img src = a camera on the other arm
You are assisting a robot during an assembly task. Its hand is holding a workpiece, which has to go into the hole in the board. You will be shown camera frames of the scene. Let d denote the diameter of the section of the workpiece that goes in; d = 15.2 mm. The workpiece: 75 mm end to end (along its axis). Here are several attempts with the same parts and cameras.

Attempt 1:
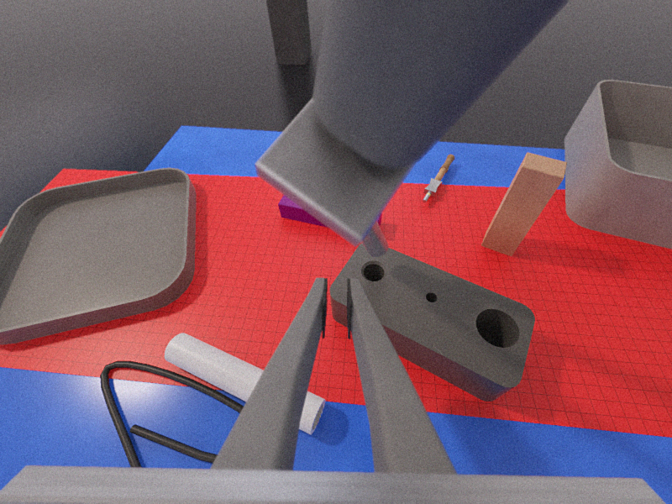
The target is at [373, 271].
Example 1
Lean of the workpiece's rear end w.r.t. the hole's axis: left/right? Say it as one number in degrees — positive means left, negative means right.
20
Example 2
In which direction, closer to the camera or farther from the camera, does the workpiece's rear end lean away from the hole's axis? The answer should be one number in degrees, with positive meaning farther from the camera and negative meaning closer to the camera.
-6
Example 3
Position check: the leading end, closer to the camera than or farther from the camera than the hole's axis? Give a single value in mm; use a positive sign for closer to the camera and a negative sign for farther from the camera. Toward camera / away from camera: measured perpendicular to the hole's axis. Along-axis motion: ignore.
-4.2
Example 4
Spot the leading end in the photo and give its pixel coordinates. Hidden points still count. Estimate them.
[378, 248]

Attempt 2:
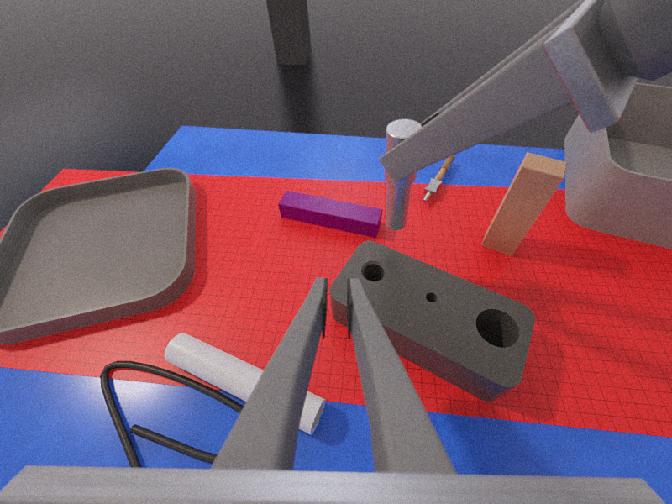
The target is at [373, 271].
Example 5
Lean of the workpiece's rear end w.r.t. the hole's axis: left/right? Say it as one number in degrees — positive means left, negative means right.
3
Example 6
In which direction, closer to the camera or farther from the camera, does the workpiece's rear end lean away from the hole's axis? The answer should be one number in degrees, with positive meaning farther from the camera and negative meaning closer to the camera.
2
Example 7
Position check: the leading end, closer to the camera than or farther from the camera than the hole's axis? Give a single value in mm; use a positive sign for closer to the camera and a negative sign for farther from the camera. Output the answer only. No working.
-28.3
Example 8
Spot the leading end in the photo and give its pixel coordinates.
[395, 224]

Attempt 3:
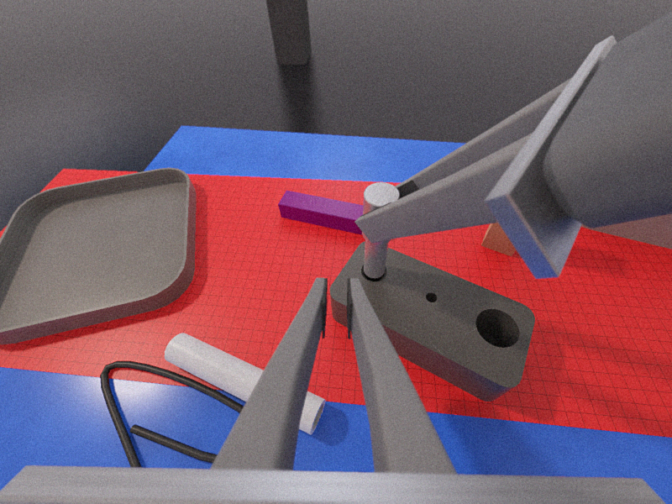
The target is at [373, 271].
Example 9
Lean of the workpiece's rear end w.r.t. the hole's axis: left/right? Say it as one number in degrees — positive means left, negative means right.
0
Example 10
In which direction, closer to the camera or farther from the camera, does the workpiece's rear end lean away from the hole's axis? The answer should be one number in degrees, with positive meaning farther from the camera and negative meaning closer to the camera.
0
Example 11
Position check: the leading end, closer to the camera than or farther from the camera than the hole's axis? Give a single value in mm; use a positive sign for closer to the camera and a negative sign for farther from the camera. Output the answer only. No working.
0.0
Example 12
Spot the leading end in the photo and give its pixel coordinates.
[374, 270]

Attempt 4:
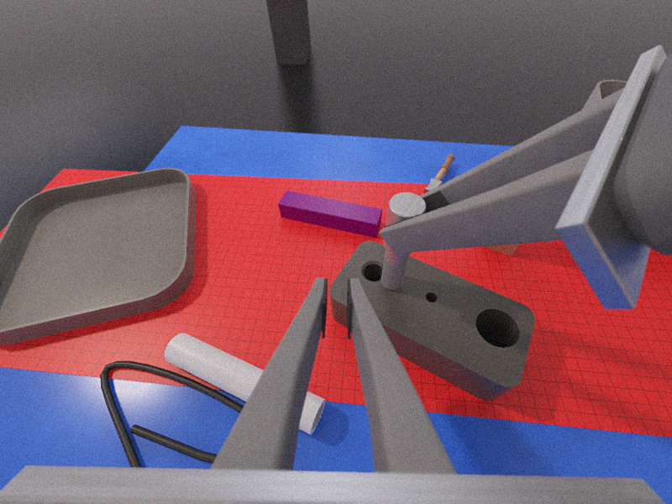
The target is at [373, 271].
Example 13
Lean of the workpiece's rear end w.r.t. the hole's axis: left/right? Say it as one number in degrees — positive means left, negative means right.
-1
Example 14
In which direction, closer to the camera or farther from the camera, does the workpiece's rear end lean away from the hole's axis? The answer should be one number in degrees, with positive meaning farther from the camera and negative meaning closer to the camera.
2
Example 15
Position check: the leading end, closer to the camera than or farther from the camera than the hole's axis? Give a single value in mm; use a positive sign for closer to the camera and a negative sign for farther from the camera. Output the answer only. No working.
7.0
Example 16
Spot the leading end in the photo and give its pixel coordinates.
[391, 281]

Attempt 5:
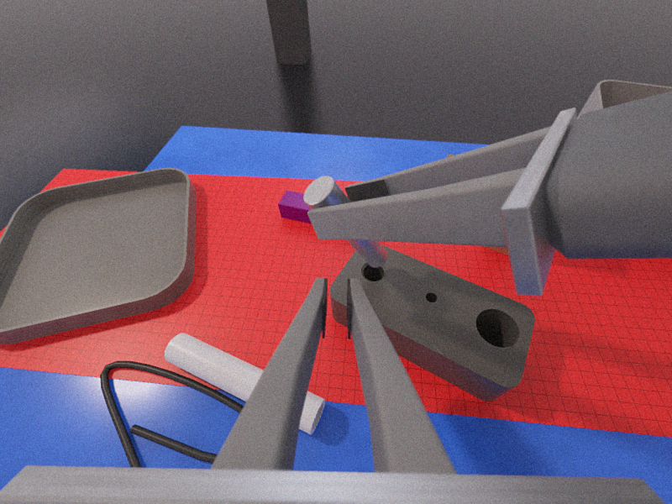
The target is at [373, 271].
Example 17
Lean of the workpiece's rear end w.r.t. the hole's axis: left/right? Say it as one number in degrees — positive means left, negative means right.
29
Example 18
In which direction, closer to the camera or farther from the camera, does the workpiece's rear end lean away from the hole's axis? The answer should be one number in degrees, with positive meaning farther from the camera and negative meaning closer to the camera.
-6
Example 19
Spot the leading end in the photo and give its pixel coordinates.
[378, 258]

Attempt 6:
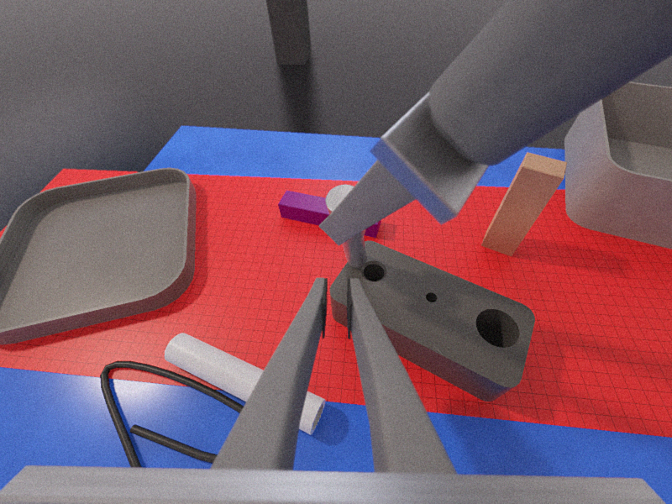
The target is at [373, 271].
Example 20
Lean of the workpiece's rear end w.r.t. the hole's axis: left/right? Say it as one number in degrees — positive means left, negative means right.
6
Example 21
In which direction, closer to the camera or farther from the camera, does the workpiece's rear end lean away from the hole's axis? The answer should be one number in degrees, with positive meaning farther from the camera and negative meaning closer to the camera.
-10
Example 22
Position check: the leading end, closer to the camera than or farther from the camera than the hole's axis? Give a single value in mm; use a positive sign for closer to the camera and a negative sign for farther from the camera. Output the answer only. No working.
-8.7
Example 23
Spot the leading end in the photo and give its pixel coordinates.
[357, 259]

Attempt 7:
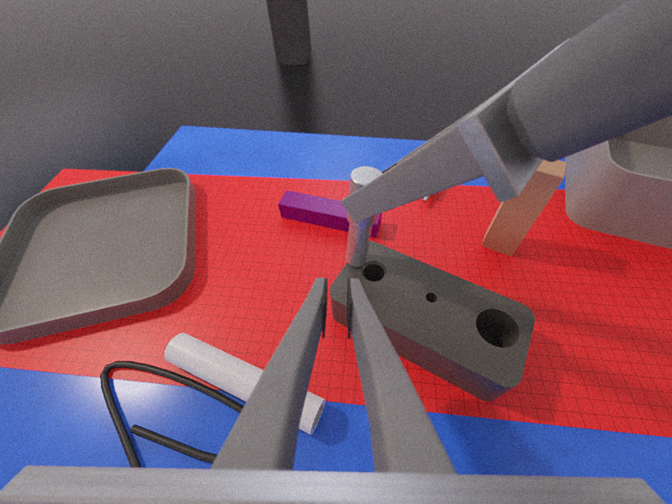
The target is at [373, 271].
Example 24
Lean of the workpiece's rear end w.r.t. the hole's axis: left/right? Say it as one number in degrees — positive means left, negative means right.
-4
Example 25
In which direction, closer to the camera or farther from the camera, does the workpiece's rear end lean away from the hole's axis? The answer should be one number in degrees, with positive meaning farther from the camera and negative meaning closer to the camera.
6
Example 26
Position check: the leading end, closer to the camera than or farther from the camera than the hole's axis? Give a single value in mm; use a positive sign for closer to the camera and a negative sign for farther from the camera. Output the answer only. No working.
-8.5
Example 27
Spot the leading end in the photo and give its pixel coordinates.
[355, 260]

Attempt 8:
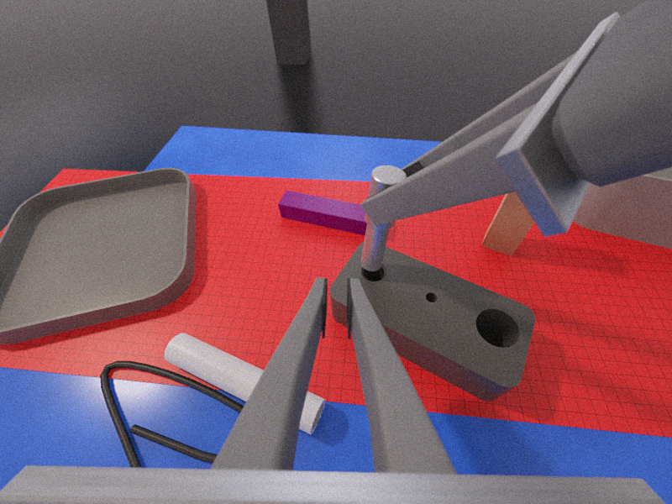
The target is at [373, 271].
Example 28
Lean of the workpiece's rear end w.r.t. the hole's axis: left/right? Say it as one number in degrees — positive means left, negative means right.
-5
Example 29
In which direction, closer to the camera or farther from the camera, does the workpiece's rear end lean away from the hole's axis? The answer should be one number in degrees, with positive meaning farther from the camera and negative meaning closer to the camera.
8
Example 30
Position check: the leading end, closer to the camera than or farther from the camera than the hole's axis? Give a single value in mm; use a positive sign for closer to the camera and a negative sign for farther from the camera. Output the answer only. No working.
-1.3
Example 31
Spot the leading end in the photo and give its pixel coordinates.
[370, 264]
